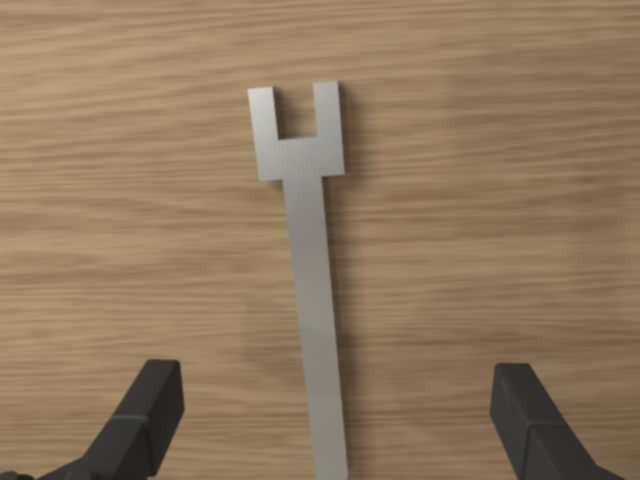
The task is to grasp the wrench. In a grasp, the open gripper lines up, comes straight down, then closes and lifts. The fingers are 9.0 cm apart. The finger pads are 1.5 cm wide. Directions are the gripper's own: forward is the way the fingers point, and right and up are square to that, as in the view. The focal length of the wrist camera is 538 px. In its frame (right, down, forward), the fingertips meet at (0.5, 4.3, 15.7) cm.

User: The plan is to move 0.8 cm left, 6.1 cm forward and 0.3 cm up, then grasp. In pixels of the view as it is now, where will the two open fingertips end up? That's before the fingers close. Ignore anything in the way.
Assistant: (203, 292) and (429, 293)

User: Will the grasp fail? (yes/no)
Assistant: no

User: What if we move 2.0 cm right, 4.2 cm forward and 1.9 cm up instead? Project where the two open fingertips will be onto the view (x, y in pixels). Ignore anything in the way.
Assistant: (266, 272) and (521, 273)

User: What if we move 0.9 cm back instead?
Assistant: (174, 404) and (500, 408)

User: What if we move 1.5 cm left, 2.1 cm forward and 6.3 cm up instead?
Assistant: (133, 160) and (439, 160)
